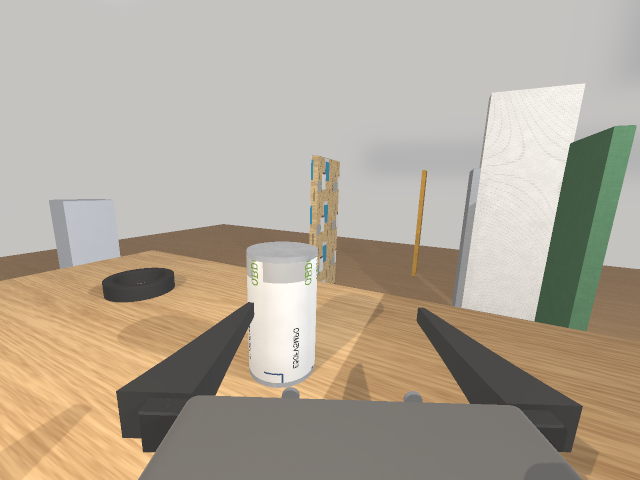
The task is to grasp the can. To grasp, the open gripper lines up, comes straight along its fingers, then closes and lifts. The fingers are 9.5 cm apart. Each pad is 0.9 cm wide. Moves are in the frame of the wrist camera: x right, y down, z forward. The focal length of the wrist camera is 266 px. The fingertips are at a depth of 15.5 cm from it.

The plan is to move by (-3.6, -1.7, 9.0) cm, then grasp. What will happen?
It's held firmly, and lifts cleanly.

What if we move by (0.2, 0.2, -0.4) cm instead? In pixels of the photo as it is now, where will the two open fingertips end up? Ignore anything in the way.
(255, 315) and (423, 320)

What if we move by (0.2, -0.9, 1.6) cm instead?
(263, 288) and (410, 292)
